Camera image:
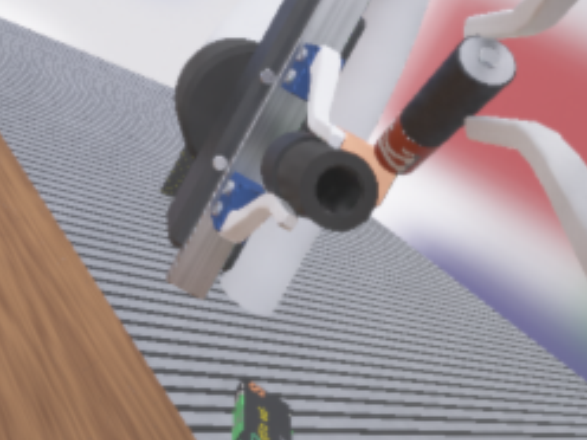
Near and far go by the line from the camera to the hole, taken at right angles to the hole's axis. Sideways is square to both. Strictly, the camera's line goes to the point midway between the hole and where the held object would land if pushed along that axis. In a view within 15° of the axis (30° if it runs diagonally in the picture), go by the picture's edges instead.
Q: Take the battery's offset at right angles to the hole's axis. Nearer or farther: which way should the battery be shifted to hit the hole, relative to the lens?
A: Nearer
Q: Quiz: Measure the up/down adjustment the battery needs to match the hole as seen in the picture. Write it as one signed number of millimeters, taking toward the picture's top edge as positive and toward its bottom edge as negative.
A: -13 mm
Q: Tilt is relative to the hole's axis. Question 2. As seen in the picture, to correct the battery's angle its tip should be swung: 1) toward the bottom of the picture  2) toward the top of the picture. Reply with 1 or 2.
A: 2
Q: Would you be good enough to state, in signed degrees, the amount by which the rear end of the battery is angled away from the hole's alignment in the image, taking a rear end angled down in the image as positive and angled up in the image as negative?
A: -26°
